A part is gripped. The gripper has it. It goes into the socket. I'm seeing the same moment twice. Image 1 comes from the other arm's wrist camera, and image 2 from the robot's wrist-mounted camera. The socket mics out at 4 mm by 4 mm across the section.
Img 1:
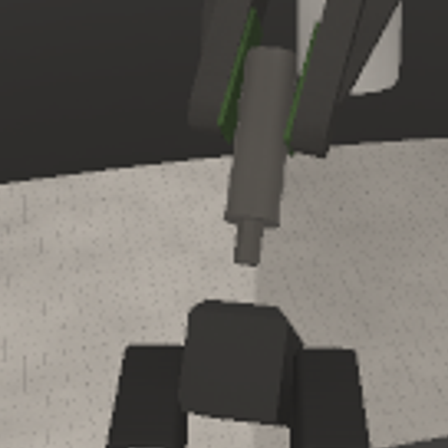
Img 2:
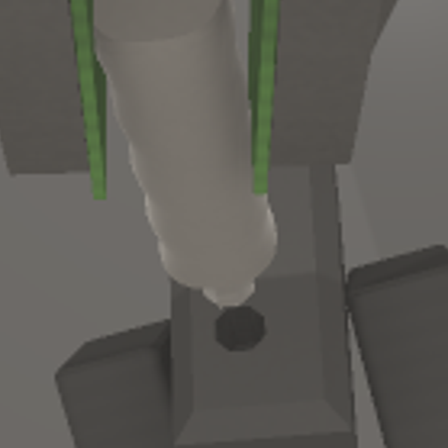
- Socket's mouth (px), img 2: [239, 328]
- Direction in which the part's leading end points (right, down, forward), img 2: [0.19, 0.41, 0.89]
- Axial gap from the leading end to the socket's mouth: 6.7 mm
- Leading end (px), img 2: [229, 285]
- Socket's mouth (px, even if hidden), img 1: [240, 308]
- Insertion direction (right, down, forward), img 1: [-0.13, 0.99, -0.01]
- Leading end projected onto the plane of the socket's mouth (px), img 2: [239, 328]
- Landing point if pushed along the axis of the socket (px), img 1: [240, 308]
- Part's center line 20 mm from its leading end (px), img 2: [189, 127]
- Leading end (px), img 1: [246, 263]
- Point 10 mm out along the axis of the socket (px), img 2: [223, 263]
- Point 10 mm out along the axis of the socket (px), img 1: [248, 241]
